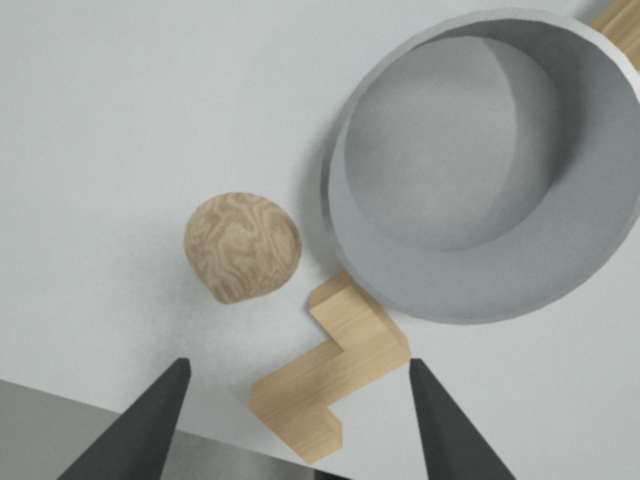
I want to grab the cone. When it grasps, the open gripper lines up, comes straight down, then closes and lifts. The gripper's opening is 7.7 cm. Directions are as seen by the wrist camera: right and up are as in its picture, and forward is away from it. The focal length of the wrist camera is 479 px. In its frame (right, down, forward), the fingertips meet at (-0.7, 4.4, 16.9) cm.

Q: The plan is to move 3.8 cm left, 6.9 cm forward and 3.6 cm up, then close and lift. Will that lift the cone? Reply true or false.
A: false

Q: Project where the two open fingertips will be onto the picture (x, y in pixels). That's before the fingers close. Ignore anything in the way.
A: (152, 257) and (307, 256)

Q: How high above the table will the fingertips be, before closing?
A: 3.1 cm

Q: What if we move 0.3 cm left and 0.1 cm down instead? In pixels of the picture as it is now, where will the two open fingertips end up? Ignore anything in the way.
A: (182, 369) and (400, 370)

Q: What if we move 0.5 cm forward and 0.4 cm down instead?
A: (194, 373) and (406, 374)

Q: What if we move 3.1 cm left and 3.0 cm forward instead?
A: (135, 347) and (321, 348)

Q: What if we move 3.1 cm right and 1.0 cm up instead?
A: (279, 339) and (498, 339)

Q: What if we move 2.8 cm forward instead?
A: (209, 347) and (396, 348)

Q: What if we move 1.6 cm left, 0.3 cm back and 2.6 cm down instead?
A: (142, 443) and (364, 444)
